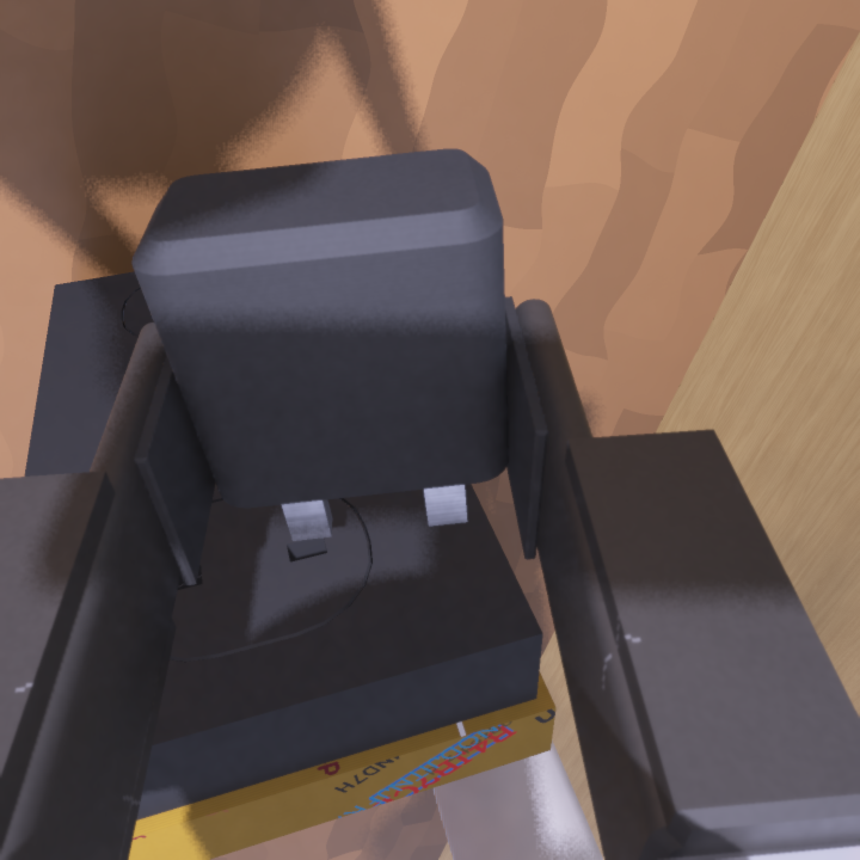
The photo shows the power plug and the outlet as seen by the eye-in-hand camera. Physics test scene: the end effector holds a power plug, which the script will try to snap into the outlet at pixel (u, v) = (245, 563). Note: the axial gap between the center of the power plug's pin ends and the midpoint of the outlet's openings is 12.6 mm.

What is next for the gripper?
Swing the power plug's rear end 3° right, pivoting on its leading end. Twist it 13° counterclockwise, as seen from its rear end. Shift the power plug 23.4 mm left and 9.8 mm farther from the camera. Then slide it straight in.
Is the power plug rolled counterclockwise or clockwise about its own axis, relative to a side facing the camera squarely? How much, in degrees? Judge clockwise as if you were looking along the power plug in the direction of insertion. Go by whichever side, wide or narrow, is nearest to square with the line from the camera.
clockwise, 7°
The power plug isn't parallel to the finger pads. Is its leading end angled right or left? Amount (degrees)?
right, 3°
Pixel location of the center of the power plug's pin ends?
[380, 524]
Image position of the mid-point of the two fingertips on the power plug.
[354, 371]
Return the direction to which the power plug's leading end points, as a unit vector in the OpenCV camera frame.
[0.08, 0.75, 0.66]
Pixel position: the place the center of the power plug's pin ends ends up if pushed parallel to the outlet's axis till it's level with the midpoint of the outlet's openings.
[386, 573]
